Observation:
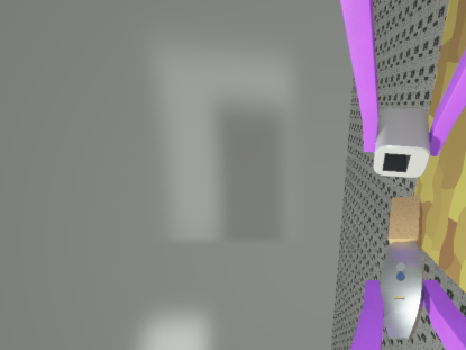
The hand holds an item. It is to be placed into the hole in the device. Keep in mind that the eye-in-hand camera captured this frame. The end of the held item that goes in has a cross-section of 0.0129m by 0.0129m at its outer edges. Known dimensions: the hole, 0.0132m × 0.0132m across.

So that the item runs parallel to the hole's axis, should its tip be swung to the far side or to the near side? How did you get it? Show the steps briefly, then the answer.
If it were straight, the item would be seen about 54° from end-on
It's seen about 56° from end-on
Its tail end leans 56 - 54 = 2° to the far side, so its tip points to the near side
=> Far side
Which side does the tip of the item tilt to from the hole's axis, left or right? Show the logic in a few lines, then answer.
Tip at (407, 204)
50 mm back along its center line: (401, 306)
If it were straight, that would be at (408, 306)
The difference has a component of 6.9 px left
At about 2.54 px/mm, that's 6.9 / 2.54 = 2.7 mm
Its tail end leans asin(2.7 / 50) = 3° that way, so its tip points right
=> Right
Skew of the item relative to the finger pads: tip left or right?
Right
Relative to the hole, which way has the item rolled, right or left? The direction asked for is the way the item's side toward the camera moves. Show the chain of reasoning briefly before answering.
Across its tip, its midline runs from (394, 204) to (420, 203)
Matched to the hole, that would run from (394, 202) to (420, 205)
So it's rolled about 18° left
=> Left
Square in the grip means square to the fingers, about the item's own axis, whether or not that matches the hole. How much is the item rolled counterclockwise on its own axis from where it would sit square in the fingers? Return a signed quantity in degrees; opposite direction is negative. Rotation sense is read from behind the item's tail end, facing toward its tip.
+17
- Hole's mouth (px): (395, 163)
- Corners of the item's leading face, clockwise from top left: (392, 197), (419, 195), (421, 210), (396, 211)
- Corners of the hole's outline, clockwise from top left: (384, 153), (411, 154), (406, 172), (382, 170)
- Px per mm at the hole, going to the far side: 1.4
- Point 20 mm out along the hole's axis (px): (395, 193)
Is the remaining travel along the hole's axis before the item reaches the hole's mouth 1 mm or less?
No
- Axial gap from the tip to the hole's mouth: 26.1 mm
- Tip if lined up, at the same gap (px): (395, 203)
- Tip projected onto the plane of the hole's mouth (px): (407, 163)
